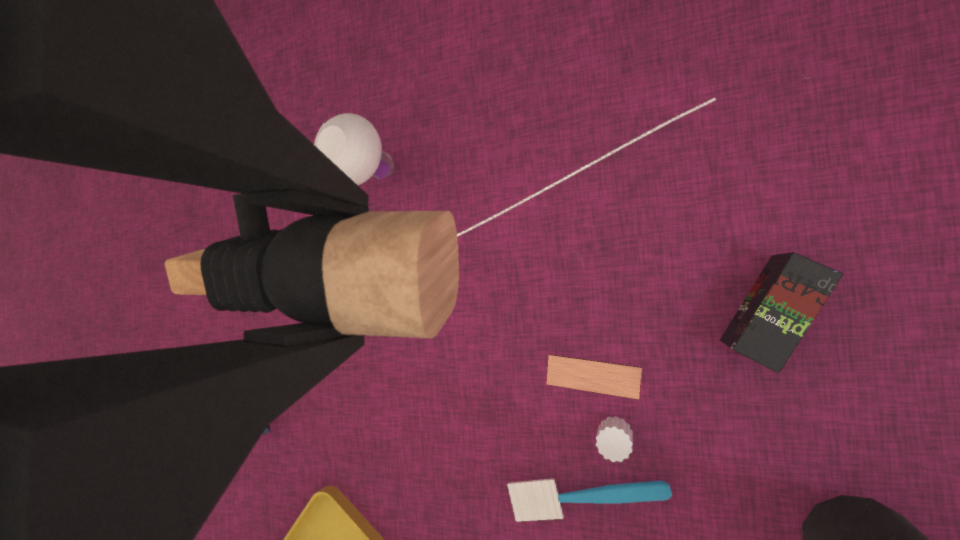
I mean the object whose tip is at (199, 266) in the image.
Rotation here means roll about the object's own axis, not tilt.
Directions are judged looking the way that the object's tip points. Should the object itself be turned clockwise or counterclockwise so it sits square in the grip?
clockwise

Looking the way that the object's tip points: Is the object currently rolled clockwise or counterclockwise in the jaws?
counterclockwise
